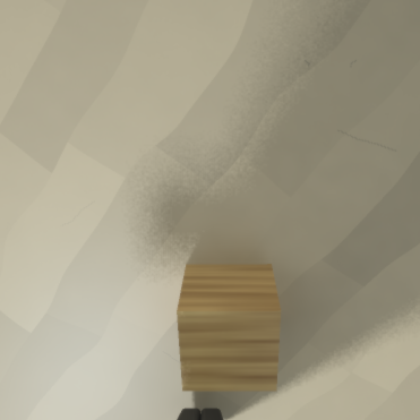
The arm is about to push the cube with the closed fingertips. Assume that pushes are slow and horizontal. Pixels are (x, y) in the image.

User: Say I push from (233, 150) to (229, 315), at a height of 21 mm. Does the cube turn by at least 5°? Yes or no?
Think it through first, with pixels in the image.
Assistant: In the image, it goes mostly down.
The center of mass is at (229, 324). Projected to the push's height, it's at (229, 341).
The push's line passes through the center of mass.
Pushing down, through the center of mass, slides it with almost no turn.
Answer: No
